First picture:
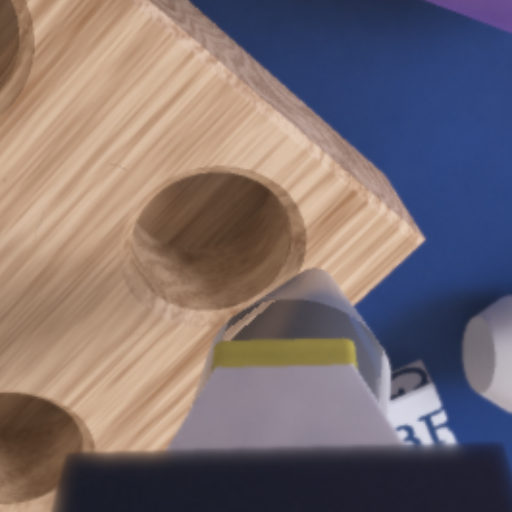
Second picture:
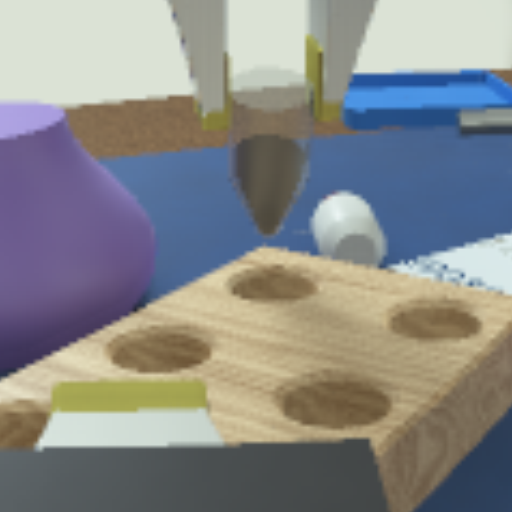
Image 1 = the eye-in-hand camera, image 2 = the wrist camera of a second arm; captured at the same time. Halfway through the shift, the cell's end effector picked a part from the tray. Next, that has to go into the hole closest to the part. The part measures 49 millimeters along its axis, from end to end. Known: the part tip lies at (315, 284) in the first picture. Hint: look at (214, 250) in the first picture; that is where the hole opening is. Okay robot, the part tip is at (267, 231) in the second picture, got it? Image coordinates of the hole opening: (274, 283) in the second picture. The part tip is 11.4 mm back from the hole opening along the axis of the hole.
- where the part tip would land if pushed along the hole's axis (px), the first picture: (299, 245)
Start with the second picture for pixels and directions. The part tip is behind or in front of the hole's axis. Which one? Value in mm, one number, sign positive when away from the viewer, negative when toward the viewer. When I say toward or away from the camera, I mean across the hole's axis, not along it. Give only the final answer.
13.5
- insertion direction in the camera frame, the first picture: [-0.21, -0.51, 0.83]
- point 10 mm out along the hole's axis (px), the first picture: (223, 285)
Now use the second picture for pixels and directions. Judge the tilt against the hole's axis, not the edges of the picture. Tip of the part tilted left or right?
Left
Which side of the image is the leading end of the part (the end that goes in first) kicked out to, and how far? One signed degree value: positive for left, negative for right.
3°
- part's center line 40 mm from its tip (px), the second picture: (269, 116)
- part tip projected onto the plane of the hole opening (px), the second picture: (268, 267)
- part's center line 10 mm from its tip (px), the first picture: (308, 323)
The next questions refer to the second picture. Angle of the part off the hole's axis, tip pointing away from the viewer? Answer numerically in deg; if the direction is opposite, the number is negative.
18
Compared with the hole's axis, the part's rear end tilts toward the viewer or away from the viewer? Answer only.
toward
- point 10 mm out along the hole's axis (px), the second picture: (273, 250)
